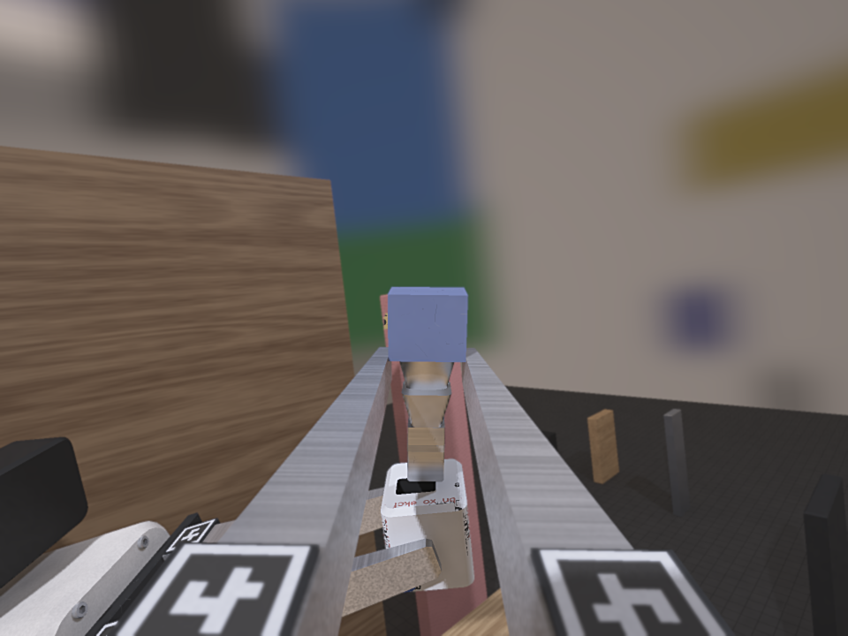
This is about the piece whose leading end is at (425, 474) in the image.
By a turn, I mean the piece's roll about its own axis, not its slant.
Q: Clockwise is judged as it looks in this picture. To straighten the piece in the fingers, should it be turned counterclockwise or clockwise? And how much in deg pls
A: 0°
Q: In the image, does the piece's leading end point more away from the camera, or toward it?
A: away
